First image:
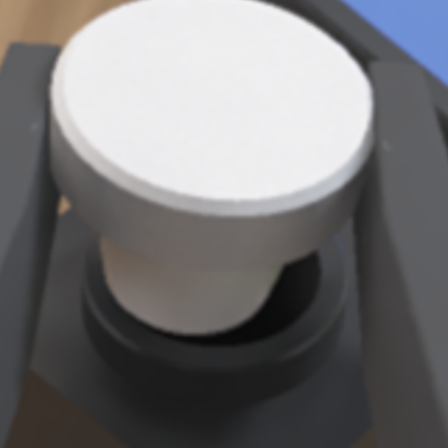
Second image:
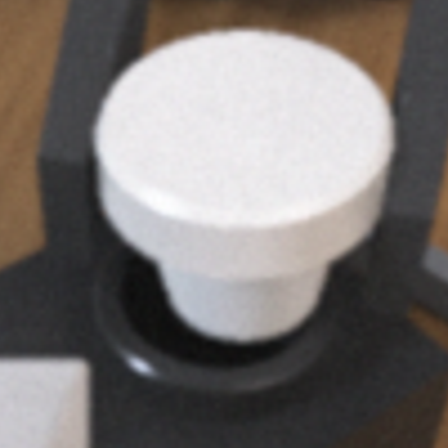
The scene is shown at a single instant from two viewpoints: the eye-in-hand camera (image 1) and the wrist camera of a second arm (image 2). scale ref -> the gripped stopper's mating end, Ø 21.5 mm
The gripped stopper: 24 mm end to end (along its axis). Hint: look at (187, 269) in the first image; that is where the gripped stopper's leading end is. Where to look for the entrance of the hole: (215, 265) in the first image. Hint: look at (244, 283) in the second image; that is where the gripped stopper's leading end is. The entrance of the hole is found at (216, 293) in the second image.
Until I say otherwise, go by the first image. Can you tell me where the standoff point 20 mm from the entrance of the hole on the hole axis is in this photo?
(223, 122)
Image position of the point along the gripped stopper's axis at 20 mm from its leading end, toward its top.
(211, 125)
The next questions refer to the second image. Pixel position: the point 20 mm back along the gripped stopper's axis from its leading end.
(243, 149)
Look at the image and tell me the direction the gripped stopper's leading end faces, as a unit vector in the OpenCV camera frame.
[0.01, 0.72, 0.70]
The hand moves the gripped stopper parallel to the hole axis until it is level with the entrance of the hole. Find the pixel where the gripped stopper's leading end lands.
(243, 288)
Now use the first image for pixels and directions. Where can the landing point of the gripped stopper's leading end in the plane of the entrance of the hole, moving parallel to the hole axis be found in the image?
(187, 274)
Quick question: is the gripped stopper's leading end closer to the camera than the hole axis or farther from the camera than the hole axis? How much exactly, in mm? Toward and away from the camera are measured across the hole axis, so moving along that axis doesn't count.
closer, 1.5 mm
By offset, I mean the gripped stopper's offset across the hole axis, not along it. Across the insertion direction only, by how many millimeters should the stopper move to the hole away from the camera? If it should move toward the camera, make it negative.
+1.5 mm
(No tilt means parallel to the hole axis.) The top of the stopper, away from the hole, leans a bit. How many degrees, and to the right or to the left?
5° to the right
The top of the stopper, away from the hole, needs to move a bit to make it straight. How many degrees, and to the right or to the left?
5° to the left
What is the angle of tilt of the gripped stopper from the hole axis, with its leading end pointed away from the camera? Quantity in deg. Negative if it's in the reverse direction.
0
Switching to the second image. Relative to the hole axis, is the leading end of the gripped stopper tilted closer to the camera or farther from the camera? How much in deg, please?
0 degrees
